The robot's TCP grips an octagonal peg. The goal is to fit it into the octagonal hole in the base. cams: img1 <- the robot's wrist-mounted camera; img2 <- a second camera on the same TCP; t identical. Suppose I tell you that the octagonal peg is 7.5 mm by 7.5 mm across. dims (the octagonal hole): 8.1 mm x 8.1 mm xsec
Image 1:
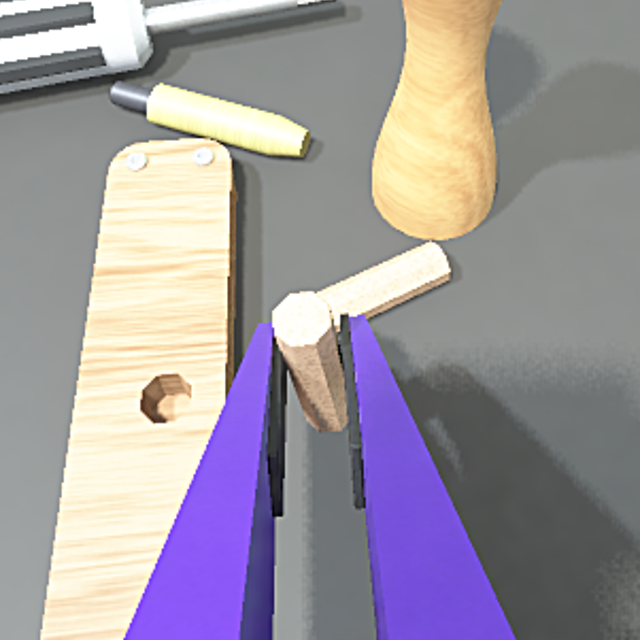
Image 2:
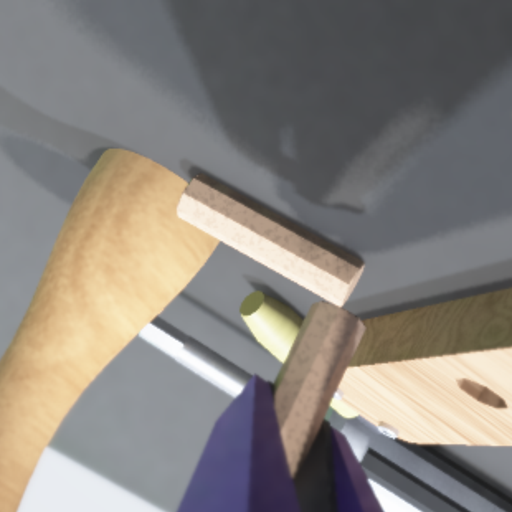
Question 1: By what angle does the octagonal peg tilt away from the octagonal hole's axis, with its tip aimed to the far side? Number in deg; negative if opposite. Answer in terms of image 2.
-1.9
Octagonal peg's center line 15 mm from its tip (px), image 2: [292, 412]
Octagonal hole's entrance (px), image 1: [165, 398]
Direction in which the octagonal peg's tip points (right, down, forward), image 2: [0.43, -0.85, 0.30]
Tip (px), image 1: [329, 408]
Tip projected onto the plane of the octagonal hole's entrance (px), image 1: [330, 419]
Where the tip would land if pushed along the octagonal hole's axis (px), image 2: [355, 286]
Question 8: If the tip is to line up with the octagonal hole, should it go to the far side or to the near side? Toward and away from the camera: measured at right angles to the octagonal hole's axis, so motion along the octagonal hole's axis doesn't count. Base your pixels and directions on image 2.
Far side
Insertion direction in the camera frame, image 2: [0.50, -0.80, 0.32]
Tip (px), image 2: [339, 314]
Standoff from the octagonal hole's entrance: 4.6 mm
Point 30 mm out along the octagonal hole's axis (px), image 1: [128, 309]
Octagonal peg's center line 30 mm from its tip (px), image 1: [302, 319]
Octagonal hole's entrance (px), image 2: [481, 393]
